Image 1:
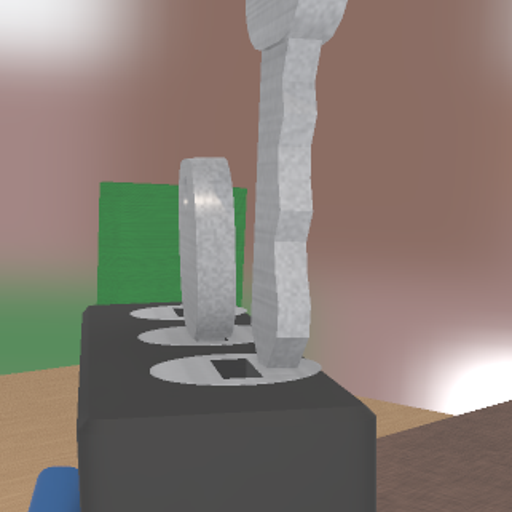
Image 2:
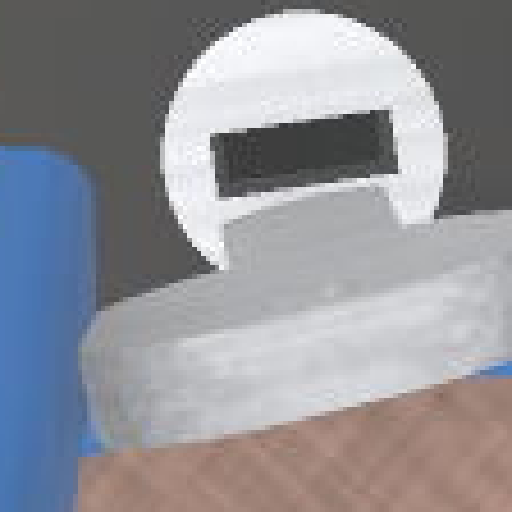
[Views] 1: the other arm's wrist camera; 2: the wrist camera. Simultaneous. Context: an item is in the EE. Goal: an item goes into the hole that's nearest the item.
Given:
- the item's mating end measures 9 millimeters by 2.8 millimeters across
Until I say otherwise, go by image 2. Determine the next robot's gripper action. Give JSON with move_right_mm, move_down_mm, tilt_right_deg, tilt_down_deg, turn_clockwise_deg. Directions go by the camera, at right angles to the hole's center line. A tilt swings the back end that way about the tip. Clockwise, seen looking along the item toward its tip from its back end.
{"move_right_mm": 0.1, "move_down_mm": -3.7, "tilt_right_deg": -1, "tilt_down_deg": -3, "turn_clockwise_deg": 5}
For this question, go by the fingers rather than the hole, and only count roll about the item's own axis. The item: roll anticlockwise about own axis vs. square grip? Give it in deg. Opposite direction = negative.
14
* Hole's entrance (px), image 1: (235, 368)
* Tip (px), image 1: (277, 364)
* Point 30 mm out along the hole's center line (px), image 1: (227, 9)
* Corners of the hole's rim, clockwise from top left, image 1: (209, 360), (246, 358), (264, 377), (223, 379)
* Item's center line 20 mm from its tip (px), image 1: (288, 129)
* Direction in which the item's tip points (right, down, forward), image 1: [-0.03, 0.99, 0.15]
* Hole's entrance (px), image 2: (304, 153)
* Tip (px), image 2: (303, 225)
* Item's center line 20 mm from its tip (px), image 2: (309, 273)
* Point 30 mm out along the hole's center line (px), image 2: (309, 170)
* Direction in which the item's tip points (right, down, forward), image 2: [-0.01, 0.04, 1.00]
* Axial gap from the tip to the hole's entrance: 0 mm
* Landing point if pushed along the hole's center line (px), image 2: (303, 224)
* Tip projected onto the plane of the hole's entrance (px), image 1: (277, 367)
